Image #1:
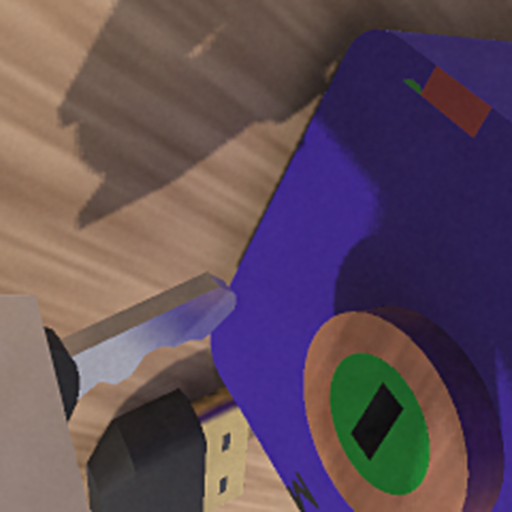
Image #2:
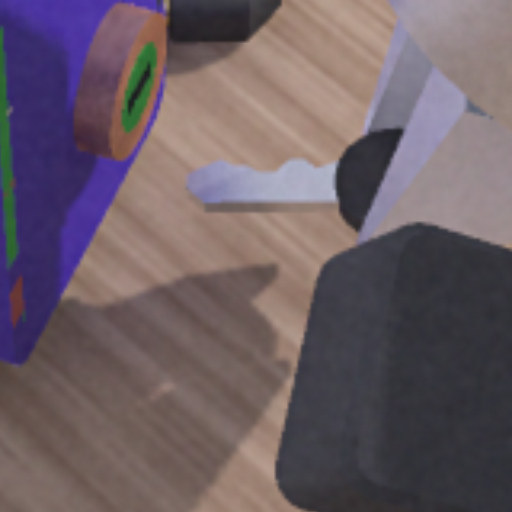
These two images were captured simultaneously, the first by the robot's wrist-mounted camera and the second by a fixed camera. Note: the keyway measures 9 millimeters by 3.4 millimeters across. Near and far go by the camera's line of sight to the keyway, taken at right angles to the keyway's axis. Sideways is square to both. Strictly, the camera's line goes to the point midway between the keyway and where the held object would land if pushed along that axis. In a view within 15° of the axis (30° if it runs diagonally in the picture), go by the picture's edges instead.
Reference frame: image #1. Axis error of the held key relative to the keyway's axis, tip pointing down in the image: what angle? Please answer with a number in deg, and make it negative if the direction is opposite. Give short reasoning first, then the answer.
Tip at (228, 294)
20 mm back along its center line: (99, 357)
If it were straight, that would be at (100, 311)
The difference has a component of 43.4 px down in the image
At about 9.16 px/mm, that's 43.4 / 9.16 = 4.7 mm
Its rear end leans asin(4.7 / 20) = 14° that way, so its tip points up in the image
=> -14
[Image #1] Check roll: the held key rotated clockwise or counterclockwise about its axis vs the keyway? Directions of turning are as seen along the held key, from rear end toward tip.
Counterclockwise
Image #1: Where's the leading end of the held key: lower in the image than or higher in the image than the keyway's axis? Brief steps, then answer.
Tip at (228, 294), keyway at (376, 421)
Gap along the axis ≈ 7.9 mm
Pushed straight in, it lands at (273, 288)
Its miss has a component of 149.1 px up in the image
Scale that way ≈ 9.03 px/mm
Offset = 149.1 / 9.03 = 16.5 mm
=> Higher
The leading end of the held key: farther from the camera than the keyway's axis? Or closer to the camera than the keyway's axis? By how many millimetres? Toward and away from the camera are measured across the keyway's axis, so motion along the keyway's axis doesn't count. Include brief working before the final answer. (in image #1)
Image #1: tip at (228, 294), keyway at (376, 421)
Image #2: tip at (187, 186), keyway at (139, 87)
Let g be the gap along the axis, d the offset away from image #1's camera, and s the offset downward in image #1
s ≈ -16.5 mm
In image #1 it looks 12.6 mm out along the axis: 0.7 g + 0.71 d + 0.07 s = 12.6
In image #2 it looks 11.8 mm out along the axis: 0.96 g + 0.26 d - 0.07 s = 11.8
Solving: g = 8.0 mm, d = 11.5 mm
=> 11.5 mm farther
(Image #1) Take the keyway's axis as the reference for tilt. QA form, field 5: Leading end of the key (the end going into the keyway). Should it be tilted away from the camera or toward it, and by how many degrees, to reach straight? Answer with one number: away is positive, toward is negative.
11°
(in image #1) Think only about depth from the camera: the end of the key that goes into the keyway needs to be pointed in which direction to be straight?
Away from the camera
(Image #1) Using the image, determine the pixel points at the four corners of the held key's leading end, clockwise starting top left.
(223, 280), (236, 294), (234, 309), (221, 294)
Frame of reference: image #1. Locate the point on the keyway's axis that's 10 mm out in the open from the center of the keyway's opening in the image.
(314, 437)
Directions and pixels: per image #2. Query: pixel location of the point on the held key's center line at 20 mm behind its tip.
(311, 184)
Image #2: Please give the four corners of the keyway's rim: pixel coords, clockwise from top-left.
(150, 59), (150, 75), (128, 115), (128, 100)
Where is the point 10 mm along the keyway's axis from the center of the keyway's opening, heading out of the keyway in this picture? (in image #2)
(199, 104)
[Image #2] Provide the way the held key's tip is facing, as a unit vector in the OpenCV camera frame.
[-0.98, -0.03, 0.20]
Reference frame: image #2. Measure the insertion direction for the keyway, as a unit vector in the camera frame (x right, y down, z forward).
[-0.91, -0.32, 0.25]
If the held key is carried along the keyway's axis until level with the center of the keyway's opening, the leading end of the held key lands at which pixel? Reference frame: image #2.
(142, 172)
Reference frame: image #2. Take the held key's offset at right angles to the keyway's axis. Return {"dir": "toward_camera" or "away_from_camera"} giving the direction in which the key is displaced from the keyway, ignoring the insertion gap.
{"dir": "away_from_camera"}
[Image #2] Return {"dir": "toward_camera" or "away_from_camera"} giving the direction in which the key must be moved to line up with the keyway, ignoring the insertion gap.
{"dir": "toward_camera"}
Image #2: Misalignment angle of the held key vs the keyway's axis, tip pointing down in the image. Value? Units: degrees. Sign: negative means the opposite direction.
+16
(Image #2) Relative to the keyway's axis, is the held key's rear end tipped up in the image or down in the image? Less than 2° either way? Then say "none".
Up
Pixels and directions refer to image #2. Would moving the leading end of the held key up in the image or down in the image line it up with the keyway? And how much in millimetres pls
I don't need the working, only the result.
12.6 mm up
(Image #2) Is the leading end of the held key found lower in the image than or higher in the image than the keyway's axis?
Lower
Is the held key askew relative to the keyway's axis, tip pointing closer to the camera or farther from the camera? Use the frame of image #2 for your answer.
Closer
